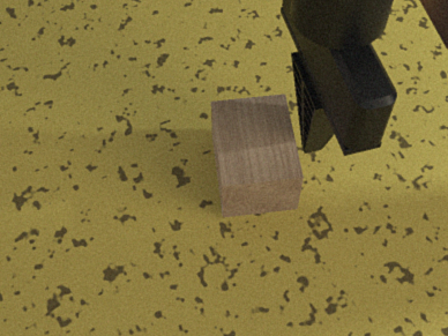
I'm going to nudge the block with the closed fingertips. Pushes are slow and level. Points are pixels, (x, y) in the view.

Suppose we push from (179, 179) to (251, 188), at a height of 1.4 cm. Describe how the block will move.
It slides, and turns counterclockwise by about 30° (seen from above).
